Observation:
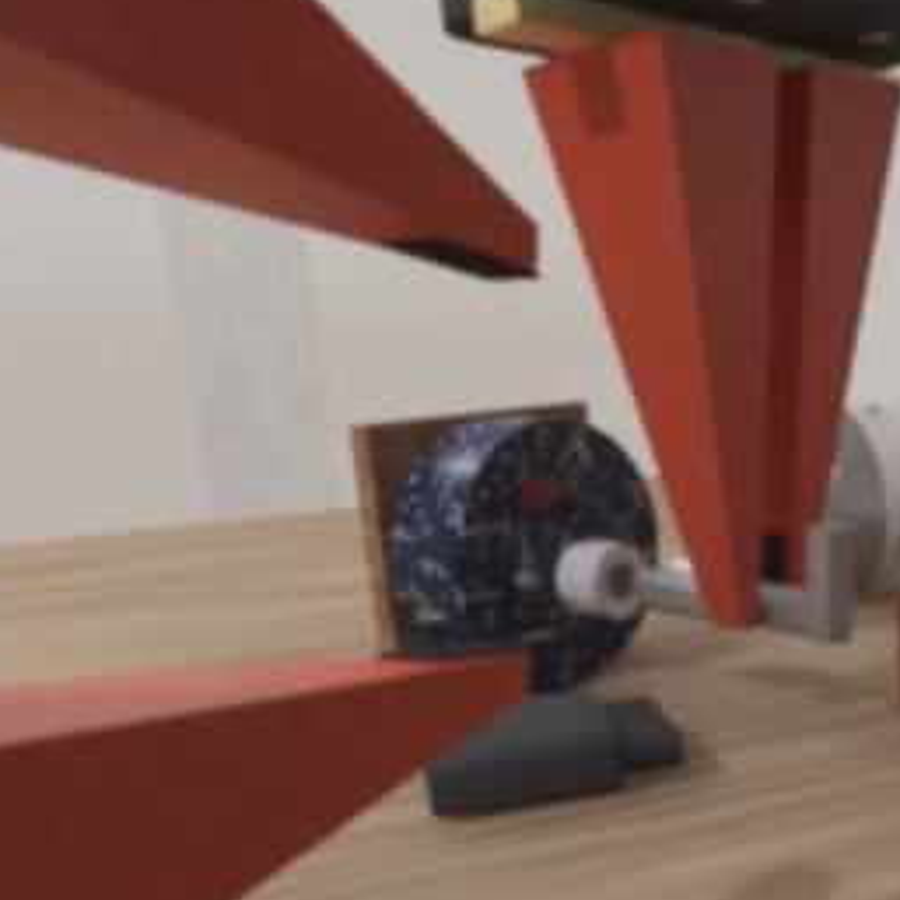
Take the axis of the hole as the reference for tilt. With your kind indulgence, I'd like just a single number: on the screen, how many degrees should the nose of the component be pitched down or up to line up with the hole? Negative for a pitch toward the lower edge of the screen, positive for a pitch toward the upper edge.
-1.5°
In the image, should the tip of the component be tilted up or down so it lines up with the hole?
down
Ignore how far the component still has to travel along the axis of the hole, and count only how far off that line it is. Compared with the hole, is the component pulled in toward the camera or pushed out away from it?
Pulled in
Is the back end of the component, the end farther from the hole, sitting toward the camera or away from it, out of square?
Away from it
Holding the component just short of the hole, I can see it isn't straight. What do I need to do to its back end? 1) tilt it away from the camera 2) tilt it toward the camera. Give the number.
2
